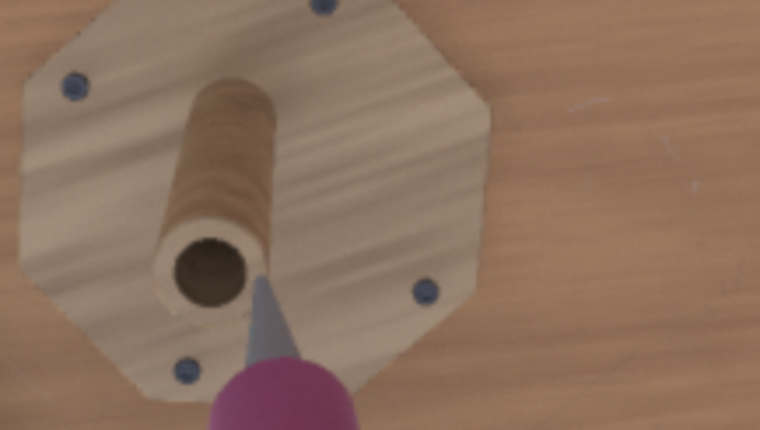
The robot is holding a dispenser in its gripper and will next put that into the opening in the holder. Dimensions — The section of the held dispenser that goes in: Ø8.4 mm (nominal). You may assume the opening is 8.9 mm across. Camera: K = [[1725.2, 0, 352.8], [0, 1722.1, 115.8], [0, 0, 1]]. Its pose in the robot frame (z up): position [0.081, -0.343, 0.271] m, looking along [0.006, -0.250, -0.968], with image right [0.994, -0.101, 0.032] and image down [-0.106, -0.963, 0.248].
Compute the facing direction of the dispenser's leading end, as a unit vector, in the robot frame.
[-0.07, 0.05, -1.00]
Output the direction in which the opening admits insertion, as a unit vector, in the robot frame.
[0.00, 0.00, -1.00]
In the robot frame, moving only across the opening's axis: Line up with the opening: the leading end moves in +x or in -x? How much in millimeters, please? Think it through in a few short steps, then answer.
Move right ≈ -6.1 mm, along [0.98, -0.21, 0.00]
Move away from the camera ≈ 0.6 mm, along [-0.21, -0.98, 0.00]
x: -6.1 × 0.98 + 0.6 × -0.21 = -6.1 mm
So: -x, 6.1 mm
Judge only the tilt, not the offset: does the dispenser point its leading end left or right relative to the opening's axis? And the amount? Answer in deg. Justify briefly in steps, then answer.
Leading end at x=261, y=281
30 mm back along its center line: x=278, y=392
If it were straight, that would be at x=255, y=382
The difference has a component of 23.5 px right
At about 9.88 px/mm, that's 23.5 / 9.88 = 2.4 mm
Its tail end leans asin(2.4 / 30) = 5° that way, so its leading end points left
So: Left, 5°
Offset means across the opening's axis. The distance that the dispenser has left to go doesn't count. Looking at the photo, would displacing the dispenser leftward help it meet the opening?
Yes
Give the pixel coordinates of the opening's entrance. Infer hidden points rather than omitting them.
x=210, y=273
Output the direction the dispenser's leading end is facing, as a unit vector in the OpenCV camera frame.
[-0.11, -0.29, 0.95]
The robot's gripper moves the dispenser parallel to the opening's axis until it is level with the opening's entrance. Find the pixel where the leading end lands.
x=261, y=272
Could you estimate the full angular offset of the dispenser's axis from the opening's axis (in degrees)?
5°
